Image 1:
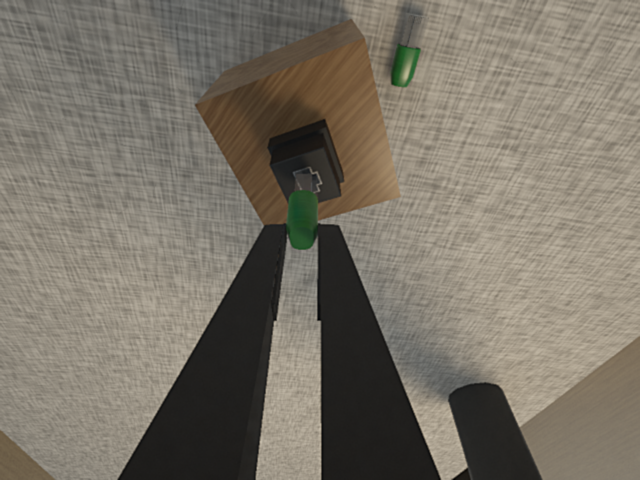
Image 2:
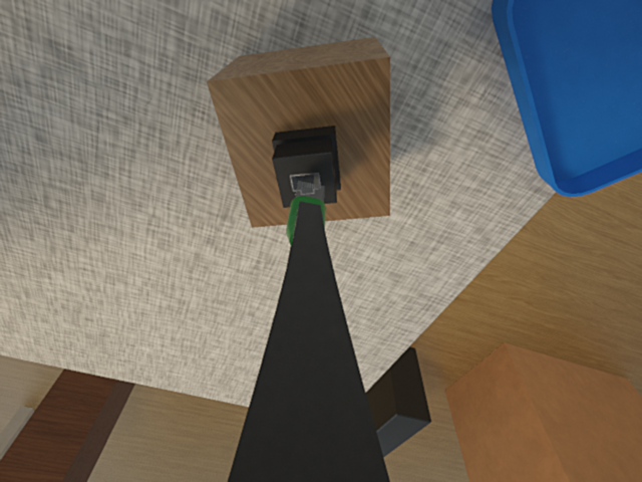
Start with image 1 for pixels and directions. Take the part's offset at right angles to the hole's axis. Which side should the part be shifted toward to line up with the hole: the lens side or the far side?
the far side

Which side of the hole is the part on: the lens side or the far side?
the lens side

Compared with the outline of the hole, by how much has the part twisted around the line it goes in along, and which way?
Clockwise, 19°.

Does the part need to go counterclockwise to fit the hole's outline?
Yes

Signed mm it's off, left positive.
0.9 mm

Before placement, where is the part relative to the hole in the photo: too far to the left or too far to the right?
It's too far to the left.

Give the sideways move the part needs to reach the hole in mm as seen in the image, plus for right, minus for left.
+0.9 mm
